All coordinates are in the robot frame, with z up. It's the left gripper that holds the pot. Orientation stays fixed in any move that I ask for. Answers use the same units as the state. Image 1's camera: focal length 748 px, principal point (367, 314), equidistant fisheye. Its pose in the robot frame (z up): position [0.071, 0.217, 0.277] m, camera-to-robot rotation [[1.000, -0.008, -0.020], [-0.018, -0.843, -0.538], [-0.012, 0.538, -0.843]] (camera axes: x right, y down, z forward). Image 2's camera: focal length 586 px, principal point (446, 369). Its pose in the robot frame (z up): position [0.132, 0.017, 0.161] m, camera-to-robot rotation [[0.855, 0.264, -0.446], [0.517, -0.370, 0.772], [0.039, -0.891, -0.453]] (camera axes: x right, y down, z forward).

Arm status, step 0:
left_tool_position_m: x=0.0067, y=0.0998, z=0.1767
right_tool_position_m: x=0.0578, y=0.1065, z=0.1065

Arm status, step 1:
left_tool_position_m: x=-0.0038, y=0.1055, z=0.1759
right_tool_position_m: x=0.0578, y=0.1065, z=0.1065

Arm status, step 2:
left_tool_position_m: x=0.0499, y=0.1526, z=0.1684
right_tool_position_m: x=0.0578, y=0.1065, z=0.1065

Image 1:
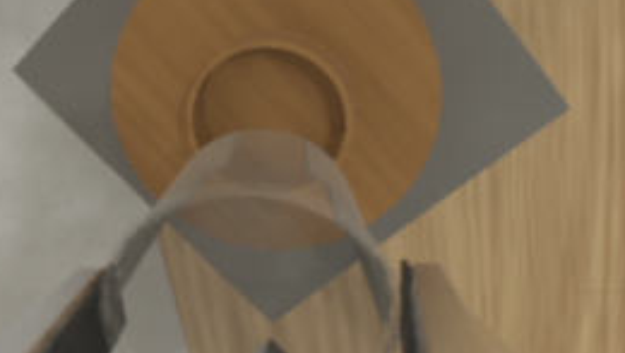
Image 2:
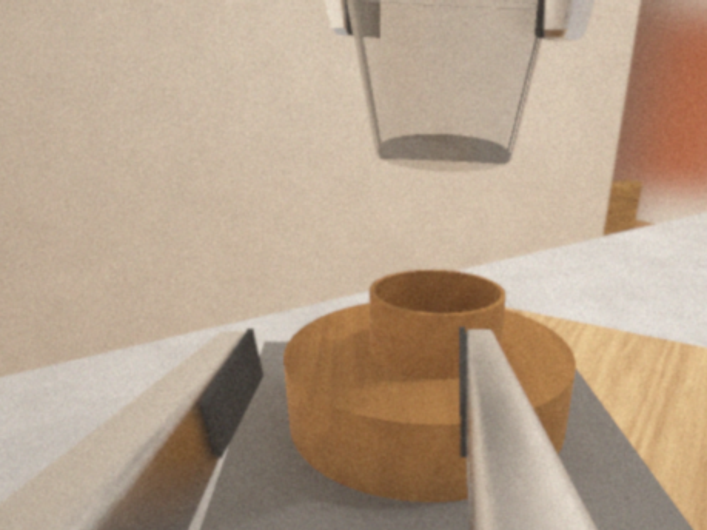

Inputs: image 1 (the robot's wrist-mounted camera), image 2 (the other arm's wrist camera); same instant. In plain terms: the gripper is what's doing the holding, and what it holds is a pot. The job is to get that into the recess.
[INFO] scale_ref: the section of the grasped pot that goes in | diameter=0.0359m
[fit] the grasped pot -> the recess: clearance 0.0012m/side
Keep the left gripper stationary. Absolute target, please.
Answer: x=0.0499, y=0.1526, z=0.1684
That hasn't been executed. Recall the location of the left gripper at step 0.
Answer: x=0.0067, y=0.0998, z=0.1767
